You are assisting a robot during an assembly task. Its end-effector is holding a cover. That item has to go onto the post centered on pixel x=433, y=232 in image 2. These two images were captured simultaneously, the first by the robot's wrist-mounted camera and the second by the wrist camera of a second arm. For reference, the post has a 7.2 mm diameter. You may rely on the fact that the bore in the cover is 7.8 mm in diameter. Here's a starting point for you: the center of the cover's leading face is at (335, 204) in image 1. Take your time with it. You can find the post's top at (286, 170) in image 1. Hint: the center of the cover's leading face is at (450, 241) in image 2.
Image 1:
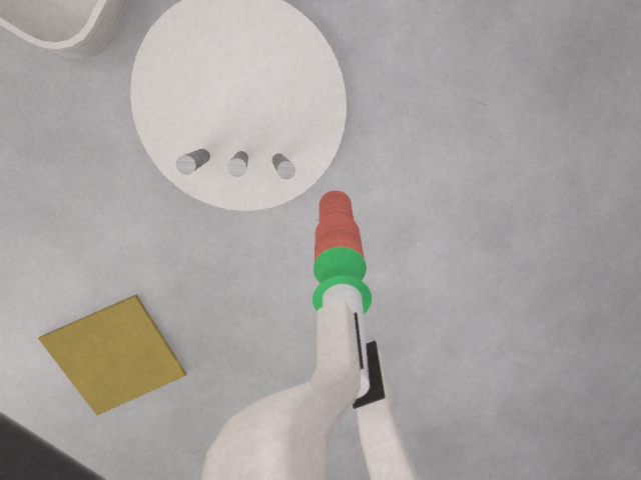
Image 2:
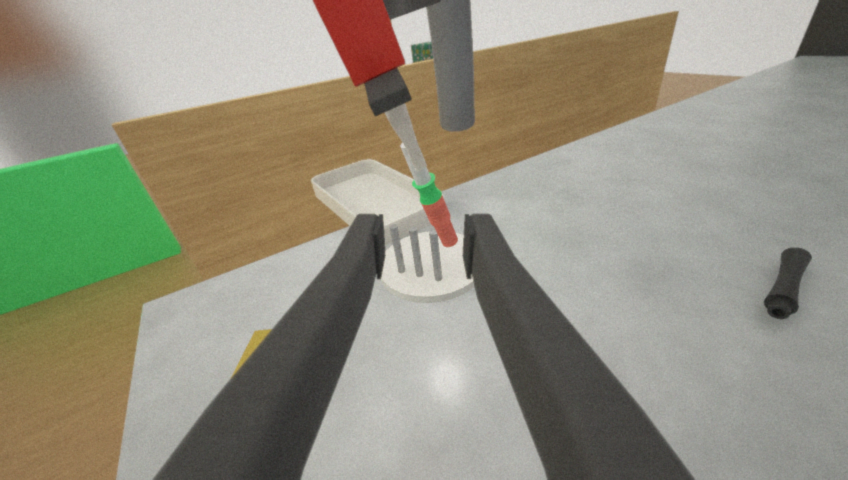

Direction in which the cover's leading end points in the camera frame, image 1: [0.00, -0.51, 0.86]
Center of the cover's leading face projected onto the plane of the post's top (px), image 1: (333, 203)
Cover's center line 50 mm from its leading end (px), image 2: (428, 192)
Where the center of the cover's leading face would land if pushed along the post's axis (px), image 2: (450, 244)
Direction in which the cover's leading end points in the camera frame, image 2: [0.34, 0.67, 0.66]
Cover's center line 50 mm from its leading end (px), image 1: (340, 277)
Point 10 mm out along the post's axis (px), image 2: (432, 221)
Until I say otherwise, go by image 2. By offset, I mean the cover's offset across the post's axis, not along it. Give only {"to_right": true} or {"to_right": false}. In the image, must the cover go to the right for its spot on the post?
{"to_right": false}
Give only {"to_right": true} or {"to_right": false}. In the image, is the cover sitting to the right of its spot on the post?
{"to_right": true}
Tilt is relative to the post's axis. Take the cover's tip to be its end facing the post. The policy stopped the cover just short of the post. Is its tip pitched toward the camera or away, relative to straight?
Its tip is pitched away from the camera.
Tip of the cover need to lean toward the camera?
Yes
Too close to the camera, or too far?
Too close.
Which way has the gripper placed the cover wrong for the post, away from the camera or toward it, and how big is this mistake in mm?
Toward the camera, 20 mm.
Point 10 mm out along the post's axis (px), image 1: (288, 173)
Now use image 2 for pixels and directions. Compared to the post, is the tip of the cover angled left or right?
Right.
